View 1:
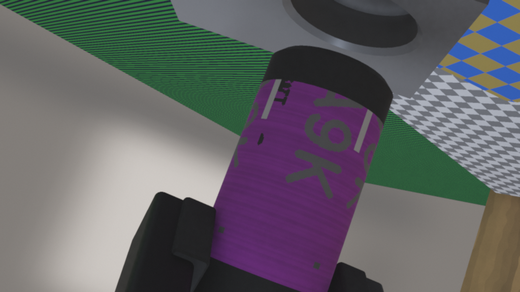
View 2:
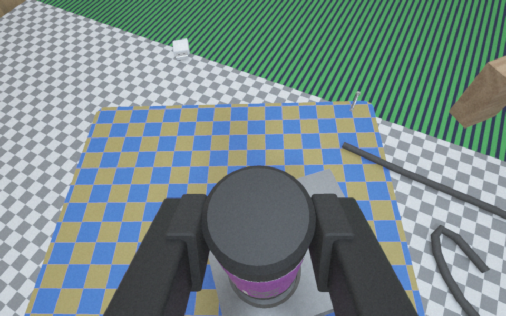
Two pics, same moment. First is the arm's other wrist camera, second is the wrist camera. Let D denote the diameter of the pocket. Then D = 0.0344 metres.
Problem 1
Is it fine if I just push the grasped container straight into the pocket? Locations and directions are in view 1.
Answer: Yes. It's lined up and straight, so slide it straight in.
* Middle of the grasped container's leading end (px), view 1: x=333, y=72
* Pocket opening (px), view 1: x=350, y=21
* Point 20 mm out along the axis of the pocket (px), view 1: x=324, y=90
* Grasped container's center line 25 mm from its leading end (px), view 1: x=300, y=163
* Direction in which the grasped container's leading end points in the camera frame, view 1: [0.35, -0.92, 0.17]
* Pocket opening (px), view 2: x=264, y=267
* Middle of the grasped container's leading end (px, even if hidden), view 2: x=262, y=262
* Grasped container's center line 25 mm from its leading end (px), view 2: x=261, y=249
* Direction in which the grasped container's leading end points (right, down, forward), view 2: [0.05, 0.51, 0.86]
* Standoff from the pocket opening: 14.8 mm
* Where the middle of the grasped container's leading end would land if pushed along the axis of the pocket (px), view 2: x=263, y=268
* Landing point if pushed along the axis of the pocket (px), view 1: x=352, y=21
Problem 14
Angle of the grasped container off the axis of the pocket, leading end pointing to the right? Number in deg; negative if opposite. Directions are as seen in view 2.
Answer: 0
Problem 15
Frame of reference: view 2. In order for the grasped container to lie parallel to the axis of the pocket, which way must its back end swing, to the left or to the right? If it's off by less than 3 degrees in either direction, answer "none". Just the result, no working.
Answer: none
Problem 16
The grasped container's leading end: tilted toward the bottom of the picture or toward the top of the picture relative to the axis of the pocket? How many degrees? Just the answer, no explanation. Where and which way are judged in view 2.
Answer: 0 degrees
